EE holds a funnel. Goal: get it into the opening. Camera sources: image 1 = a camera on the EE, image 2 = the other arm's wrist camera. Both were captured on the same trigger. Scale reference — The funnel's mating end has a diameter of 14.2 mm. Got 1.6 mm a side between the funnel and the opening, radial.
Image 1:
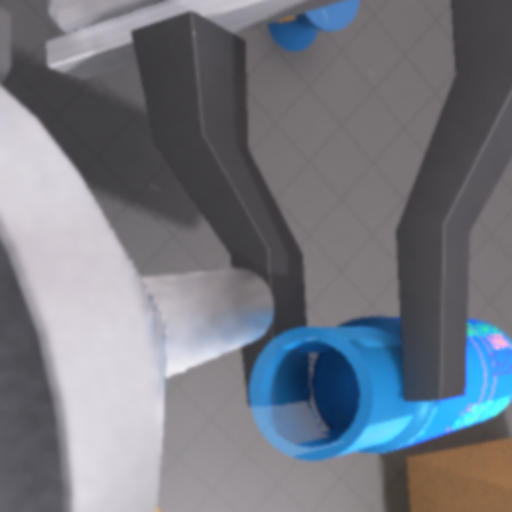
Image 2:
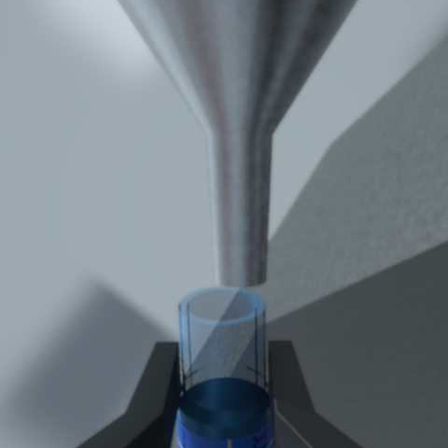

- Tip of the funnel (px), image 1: (240, 306)
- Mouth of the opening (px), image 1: (308, 394)
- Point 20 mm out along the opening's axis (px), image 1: (249, 402)
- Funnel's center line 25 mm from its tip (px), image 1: (147, 329)
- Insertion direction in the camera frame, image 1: [0.56, -0.07, 0.83]
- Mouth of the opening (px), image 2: (221, 304)
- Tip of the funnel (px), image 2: (240, 280)
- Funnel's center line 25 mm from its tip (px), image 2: (239, 163)
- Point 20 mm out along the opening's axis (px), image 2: (219, 227)
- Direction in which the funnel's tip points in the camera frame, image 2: [0.01, 0.99, 0.12]
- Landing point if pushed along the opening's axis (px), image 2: (241, 332)
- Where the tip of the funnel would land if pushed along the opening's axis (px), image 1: (277, 307)
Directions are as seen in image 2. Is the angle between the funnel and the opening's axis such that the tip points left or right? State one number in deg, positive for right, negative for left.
-1
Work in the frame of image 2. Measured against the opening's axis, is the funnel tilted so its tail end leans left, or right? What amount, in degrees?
Right, 1°
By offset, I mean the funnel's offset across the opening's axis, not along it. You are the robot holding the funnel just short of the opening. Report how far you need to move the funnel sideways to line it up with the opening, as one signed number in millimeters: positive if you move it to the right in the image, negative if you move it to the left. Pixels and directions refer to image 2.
-4 mm
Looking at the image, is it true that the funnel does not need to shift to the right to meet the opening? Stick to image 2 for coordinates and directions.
Yes
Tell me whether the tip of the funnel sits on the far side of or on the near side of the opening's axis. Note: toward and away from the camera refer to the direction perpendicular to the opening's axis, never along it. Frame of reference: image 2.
Near side
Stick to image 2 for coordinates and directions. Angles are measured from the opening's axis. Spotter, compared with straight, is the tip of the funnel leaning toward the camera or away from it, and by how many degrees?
Toward the camera, 8°
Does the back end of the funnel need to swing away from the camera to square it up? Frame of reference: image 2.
No
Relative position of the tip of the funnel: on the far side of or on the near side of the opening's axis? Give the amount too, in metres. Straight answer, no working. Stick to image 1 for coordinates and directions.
Far side, 0.005 m
